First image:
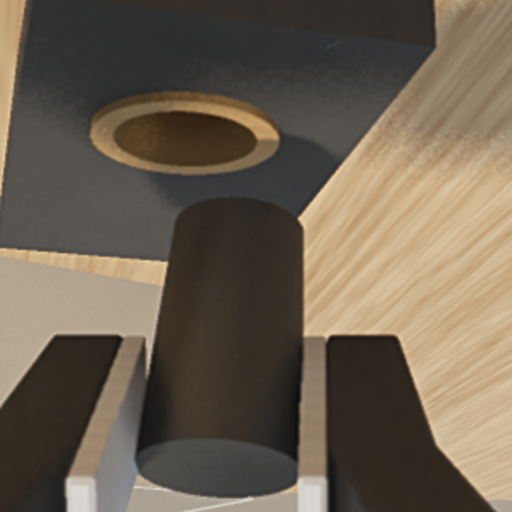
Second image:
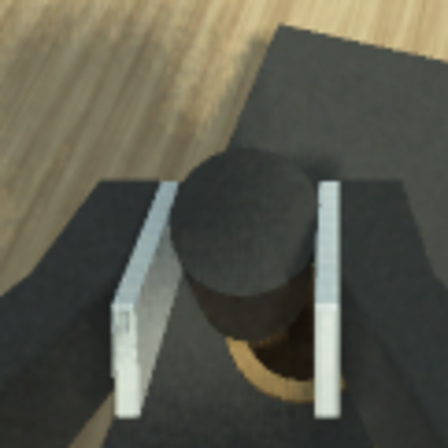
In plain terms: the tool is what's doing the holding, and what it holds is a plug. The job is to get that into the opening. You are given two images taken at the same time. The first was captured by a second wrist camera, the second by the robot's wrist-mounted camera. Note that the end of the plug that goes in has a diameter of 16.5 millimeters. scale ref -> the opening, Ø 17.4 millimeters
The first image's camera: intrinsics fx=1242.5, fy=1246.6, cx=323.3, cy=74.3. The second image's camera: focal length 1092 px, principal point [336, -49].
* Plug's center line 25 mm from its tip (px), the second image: [246, 227]
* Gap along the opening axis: 11.4 mm
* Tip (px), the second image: [252, 284]
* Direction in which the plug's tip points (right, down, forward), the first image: [0.04, -0.80, 0.60]
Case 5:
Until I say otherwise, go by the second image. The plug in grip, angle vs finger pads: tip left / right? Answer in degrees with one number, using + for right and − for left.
-2.1
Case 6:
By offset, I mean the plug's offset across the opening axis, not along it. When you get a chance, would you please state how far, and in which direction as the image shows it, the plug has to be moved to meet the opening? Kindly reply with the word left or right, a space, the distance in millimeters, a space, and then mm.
right 6.8 mm
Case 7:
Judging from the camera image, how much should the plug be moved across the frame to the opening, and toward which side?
6.8 mm toward the right
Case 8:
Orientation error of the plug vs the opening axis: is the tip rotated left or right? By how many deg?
Left, 0.8°
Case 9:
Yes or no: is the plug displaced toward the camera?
No
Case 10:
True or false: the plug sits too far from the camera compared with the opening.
True
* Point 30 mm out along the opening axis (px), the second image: [298, 215]
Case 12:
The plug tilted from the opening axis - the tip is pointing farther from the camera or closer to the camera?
Farther
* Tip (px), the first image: [239, 231]
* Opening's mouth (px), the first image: [185, 140]
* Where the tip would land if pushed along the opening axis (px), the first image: [242, 140]
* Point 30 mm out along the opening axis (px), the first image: [172, 393]
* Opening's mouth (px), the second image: [303, 321]
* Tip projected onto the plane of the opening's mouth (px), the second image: [256, 321]
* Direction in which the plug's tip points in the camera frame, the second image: [-0.04, 0.53, 0.85]
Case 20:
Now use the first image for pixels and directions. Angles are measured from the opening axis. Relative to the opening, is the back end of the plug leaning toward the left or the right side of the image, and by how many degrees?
Toward the left side, 3.2 degrees
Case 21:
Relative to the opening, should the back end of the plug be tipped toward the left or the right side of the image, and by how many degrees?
Toward the right side, 3.2 degrees
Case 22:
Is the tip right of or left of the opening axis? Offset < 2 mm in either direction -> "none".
Right
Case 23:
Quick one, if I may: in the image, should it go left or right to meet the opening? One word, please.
left
